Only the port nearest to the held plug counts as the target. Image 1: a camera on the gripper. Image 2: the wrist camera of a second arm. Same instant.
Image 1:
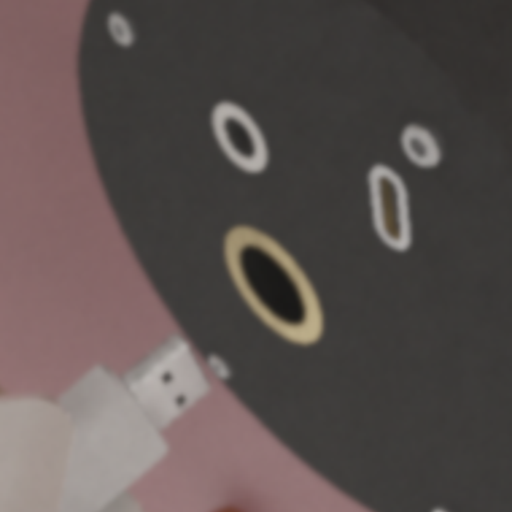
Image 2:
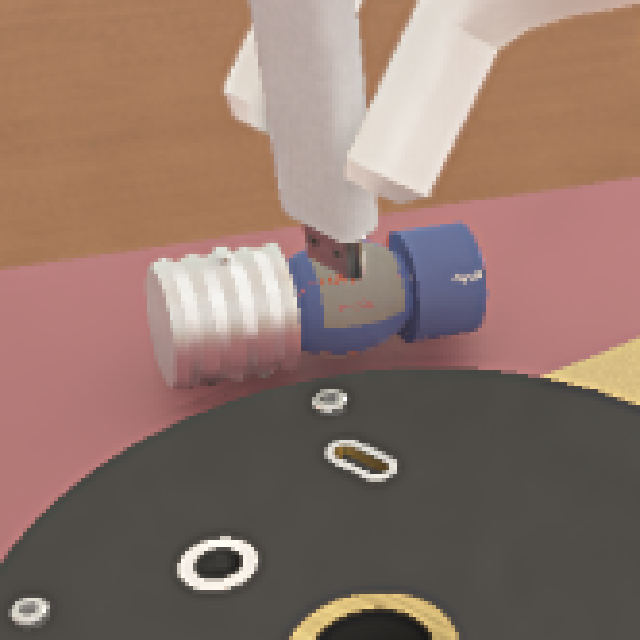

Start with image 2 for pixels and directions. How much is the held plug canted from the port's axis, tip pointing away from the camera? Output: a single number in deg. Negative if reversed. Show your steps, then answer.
If it were straight, the held plug would be seen about 60° from end-on
It's seen about 49° from end-on
Its back end leans 60 - 49 = 11° toward the camera, so its tip points away from the camera
So: 11
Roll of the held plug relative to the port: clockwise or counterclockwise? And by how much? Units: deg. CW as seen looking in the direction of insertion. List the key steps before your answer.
Across its tip, its midline runs from x=328, y=270 to x=343, y=258
Matched to the port, that would run from x=328, y=270 to x=343, y=258
So it's rolled about 0°
So: 0°
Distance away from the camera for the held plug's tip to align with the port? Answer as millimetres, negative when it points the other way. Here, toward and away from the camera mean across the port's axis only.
0.0
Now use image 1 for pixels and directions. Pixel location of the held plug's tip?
x=194, y=360
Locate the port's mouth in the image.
x=390, y=208
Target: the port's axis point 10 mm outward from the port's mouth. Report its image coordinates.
x=324, y=257
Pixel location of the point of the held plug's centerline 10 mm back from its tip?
x=112, y=427
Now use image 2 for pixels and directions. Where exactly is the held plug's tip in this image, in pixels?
x=336, y=264
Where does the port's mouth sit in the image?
x=361, y=459
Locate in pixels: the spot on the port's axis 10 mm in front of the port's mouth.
x=352, y=393
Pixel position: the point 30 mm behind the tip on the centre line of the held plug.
x=305, y=32
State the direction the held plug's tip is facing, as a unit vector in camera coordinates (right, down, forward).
[0.09, 0.58, 0.81]
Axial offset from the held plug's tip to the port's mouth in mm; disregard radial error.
27.7 mm
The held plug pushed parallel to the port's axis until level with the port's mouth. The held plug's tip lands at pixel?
x=361, y=459
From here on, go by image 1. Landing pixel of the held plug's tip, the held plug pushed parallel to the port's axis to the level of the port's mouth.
x=390, y=208
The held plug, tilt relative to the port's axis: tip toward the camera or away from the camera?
Toward
